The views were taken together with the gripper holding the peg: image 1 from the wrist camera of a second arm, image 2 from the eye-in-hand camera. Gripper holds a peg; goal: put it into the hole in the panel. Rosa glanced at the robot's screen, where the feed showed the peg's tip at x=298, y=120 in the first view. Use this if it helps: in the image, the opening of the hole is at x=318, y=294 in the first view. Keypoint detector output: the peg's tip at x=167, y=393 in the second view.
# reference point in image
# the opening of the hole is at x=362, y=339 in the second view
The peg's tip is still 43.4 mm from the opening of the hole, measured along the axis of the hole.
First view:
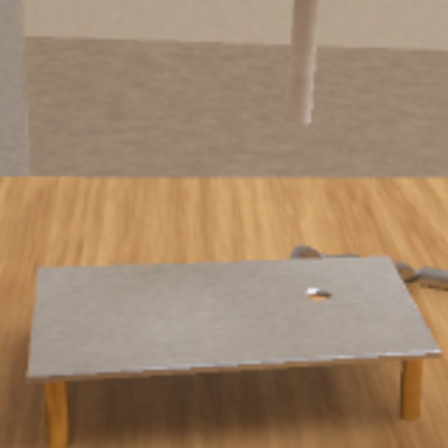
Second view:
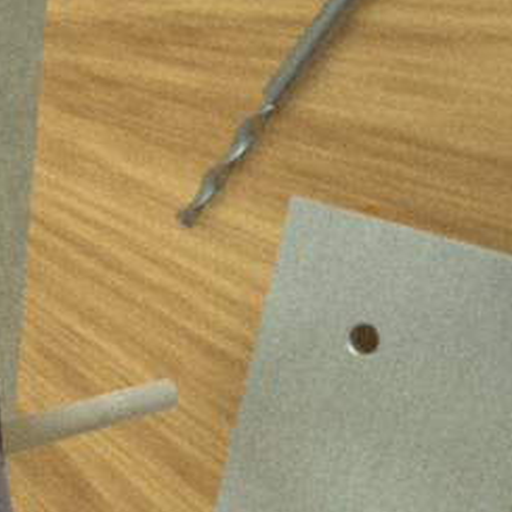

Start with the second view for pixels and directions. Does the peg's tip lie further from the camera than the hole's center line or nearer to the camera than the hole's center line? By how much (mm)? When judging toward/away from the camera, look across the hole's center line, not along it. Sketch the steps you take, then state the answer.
The second view: leading end at x=167, y=393, hole at x=362, y=339
The first view: leading end at x=298, y=120, hole at x=318, y=294
Let g be the gap along the axis, d the offset away from the second view's camera, and s the offset downward in the second view
s ≈ -0.4 mm
In the second view it looks 33.4 mm out along the axis: 0.61 g + 0.8 d = 33.4
In the first view it looks 42.4 mm out along the axis: 0.92 g + 0.27 d - 0.28 s = 42.4
Solving: g = 43.4 mm, d = 8.6 mm
Final answer: 8.6 mm further
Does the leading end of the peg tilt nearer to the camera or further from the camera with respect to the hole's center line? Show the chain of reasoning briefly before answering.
If it were straight, the peg would be seen about 51° from end-on
It's seen about 48° from end-on
Its back end leans 51 - 48 = 3° nearer to the camera, so its leading end points further from the camera
Final answer: further
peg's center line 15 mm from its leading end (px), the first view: x=302, y=61
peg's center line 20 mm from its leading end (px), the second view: x=82, y=416
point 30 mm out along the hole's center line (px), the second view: x=253, y=371
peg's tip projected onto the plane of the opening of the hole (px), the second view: x=324, y=348
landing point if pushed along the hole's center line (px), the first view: x=293, y=284
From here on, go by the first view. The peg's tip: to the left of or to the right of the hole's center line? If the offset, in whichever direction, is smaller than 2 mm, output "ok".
left
